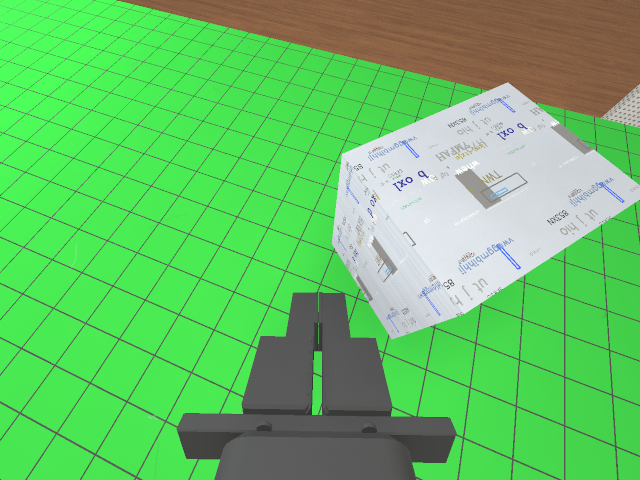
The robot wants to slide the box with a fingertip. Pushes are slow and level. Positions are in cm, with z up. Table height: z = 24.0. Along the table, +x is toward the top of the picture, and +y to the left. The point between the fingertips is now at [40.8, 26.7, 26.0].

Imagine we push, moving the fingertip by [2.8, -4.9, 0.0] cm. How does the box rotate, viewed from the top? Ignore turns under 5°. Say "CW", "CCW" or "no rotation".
no rotation
